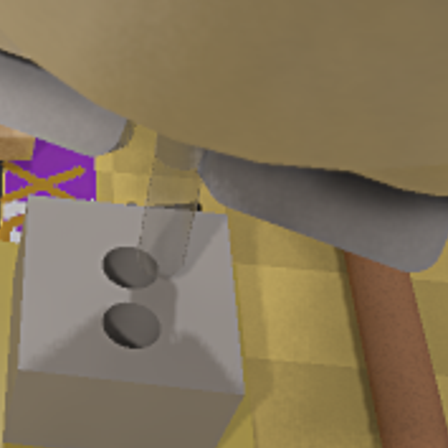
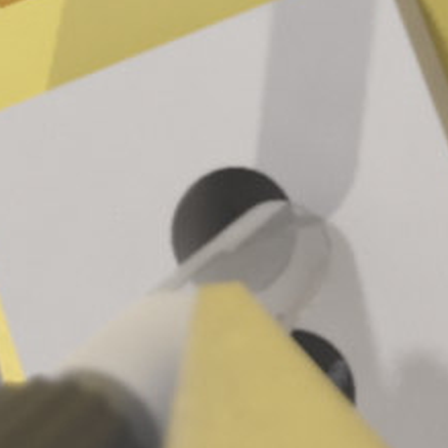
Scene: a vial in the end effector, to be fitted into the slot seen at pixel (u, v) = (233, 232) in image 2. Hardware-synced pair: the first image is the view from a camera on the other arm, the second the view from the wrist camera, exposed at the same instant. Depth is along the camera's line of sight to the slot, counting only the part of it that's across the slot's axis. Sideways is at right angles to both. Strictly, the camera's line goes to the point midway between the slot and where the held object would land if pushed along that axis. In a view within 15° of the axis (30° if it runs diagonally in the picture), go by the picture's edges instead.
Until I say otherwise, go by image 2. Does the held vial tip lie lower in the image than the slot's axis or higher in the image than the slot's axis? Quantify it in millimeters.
Lower, 1 mm

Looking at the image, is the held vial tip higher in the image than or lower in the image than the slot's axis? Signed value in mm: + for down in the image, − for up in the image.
1

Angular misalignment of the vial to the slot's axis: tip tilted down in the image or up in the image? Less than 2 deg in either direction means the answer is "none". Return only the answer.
none
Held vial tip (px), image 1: x=159, y=261
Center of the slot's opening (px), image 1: x=130, y=267
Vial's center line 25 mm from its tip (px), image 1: x=179, y=162
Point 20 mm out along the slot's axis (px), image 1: x=153, y=195
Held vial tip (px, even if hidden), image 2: x=282, y=254
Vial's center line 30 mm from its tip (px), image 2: x=153, y=384
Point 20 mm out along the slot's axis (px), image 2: x=180, y=297
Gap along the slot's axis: 5 mm
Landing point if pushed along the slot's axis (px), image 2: x=291, y=239
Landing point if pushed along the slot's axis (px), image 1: x=153, y=279

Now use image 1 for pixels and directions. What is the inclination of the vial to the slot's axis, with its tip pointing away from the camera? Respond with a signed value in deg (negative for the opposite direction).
0
